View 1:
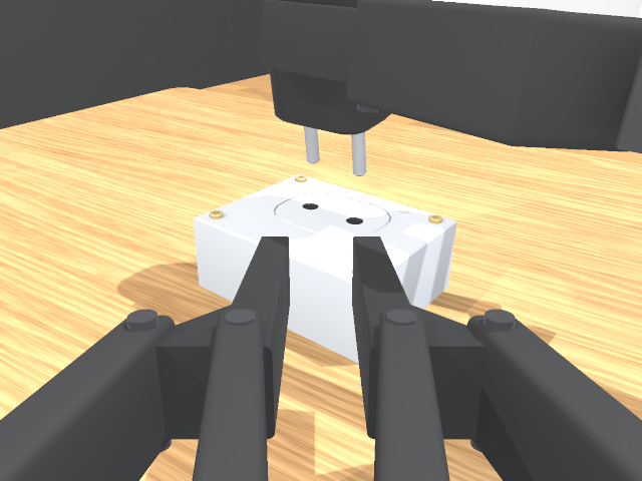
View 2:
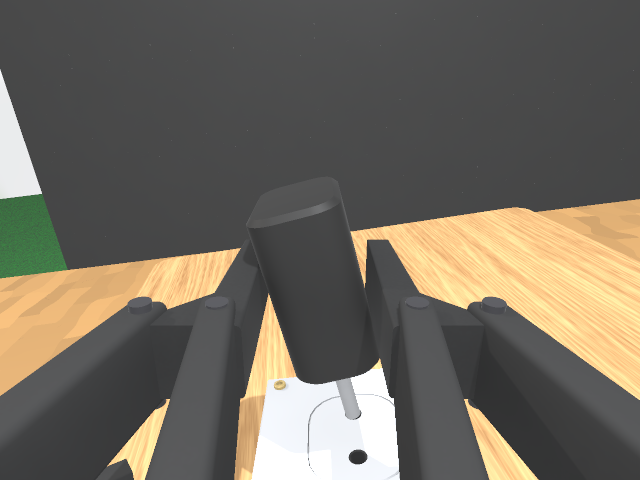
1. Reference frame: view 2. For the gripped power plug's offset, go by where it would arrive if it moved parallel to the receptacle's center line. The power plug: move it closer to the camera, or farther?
Farther
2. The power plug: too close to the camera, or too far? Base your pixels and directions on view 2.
Too close
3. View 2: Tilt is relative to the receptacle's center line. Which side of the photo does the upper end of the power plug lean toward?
The left.
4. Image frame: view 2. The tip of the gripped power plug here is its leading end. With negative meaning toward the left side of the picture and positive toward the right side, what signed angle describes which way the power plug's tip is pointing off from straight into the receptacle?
+8°
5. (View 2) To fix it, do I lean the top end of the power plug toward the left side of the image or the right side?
Right side
